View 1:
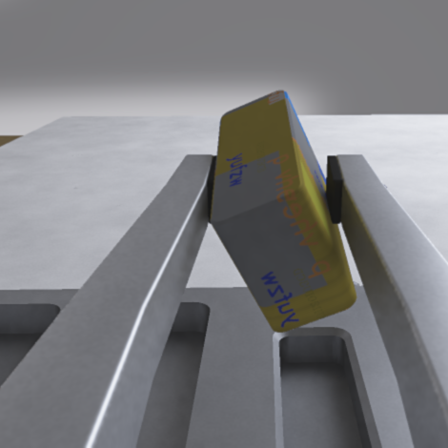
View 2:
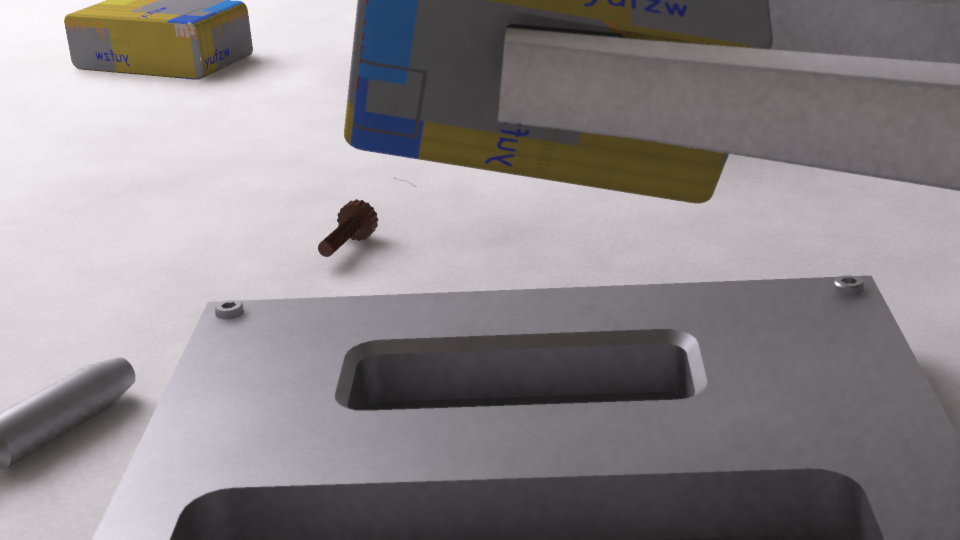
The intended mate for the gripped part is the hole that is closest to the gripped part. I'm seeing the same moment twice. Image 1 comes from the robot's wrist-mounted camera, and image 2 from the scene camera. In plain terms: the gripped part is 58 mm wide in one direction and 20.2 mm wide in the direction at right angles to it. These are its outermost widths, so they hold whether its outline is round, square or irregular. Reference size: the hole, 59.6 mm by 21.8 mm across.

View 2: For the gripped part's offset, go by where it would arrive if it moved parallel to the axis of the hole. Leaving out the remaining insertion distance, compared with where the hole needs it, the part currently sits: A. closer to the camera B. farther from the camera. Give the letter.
A

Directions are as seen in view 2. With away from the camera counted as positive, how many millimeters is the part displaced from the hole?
-5 mm

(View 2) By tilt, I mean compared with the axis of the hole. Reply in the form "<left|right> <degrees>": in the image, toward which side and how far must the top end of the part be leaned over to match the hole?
left 12

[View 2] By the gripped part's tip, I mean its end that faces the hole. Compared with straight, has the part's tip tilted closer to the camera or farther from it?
Farther from the camera.

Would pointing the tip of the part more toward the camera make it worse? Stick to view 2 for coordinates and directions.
No

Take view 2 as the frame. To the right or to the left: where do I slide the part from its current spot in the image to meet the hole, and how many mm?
To the left, 4 mm

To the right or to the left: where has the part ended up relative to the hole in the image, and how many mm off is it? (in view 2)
To the right, 4 mm

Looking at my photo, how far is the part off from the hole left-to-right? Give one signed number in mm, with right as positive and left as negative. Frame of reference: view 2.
+4 mm
